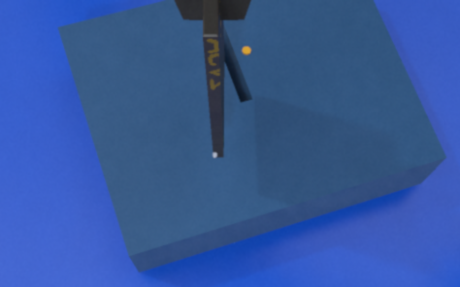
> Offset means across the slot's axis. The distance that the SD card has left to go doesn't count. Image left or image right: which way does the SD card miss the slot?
Image left
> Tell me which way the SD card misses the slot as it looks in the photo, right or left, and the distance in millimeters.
Left, 1.8 millimeters
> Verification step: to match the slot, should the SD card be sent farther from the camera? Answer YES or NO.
YES
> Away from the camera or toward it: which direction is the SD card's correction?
Away from the camera.
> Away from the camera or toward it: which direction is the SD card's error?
Toward the camera.
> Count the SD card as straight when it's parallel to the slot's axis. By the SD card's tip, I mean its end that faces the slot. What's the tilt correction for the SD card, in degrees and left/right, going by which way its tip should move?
2.7° left
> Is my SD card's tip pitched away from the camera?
No.
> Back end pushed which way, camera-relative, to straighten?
Toward the camera.
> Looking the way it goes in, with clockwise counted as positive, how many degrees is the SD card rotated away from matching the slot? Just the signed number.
+19.1
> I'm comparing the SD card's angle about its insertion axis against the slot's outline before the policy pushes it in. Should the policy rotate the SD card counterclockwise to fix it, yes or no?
Yes.
